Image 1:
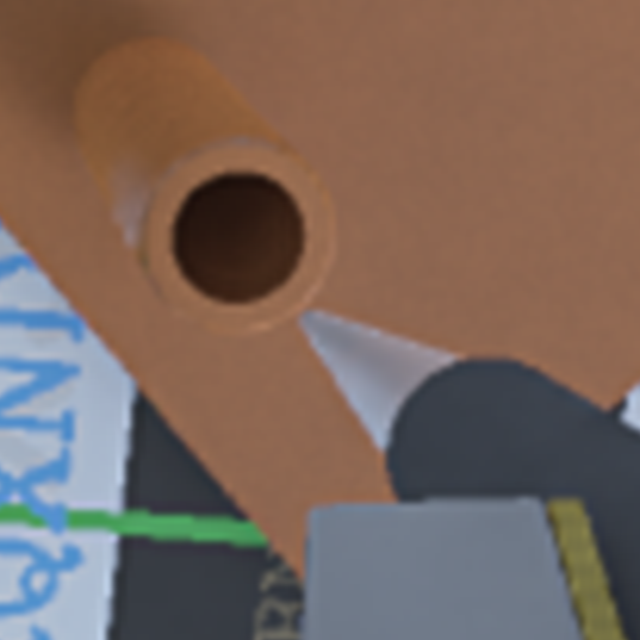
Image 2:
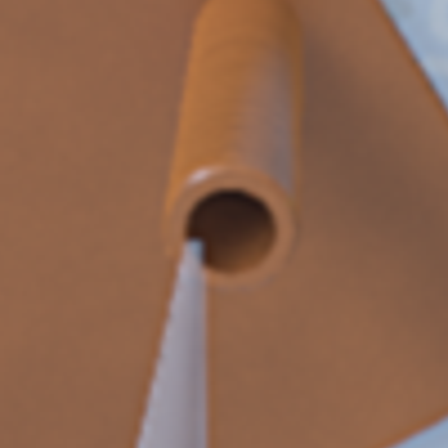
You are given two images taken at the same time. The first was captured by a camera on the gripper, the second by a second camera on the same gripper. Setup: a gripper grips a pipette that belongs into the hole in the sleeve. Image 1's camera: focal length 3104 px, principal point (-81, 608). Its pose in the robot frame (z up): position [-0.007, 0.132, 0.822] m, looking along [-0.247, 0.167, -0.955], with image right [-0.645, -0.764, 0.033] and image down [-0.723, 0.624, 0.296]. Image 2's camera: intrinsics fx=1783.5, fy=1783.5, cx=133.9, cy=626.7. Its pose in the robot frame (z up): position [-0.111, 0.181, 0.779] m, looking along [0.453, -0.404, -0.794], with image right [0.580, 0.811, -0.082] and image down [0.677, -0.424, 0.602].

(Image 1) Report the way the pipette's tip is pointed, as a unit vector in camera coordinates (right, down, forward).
[-0.03, -0.21, 0.98]
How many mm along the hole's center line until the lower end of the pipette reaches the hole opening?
11.4 mm
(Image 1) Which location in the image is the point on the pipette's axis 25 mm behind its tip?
(379, 373)
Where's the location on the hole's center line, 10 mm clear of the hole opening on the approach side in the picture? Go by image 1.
(259, 266)
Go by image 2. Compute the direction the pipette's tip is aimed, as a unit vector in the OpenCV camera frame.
[0.08, -0.67, 0.73]
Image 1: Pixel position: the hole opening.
(238, 237)
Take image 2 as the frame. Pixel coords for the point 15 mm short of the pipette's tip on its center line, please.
(184, 340)
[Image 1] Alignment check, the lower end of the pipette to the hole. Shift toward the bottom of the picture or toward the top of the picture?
up
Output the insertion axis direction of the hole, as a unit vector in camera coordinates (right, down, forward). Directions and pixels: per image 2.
[0.08, -0.60, 0.79]
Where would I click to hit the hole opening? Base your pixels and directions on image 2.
(230, 231)
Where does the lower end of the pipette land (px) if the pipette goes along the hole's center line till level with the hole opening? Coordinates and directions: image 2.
(200, 196)
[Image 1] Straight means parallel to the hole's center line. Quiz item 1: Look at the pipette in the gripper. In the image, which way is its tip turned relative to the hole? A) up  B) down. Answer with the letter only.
B
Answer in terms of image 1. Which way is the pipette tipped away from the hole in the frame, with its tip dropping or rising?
dropping
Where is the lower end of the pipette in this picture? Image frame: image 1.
(311, 321)
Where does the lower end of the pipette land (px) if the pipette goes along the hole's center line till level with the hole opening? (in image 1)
(285, 285)
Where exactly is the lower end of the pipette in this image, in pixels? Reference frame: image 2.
(194, 248)
